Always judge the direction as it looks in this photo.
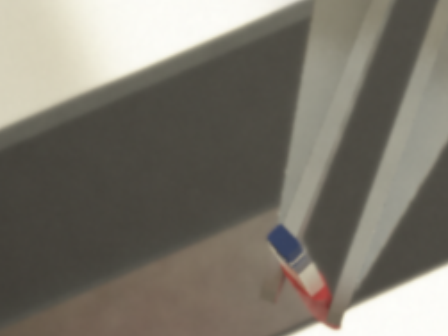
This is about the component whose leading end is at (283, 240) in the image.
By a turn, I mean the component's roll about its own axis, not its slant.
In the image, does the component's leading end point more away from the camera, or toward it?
toward

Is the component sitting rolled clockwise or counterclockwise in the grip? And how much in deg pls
28 deg clockwise
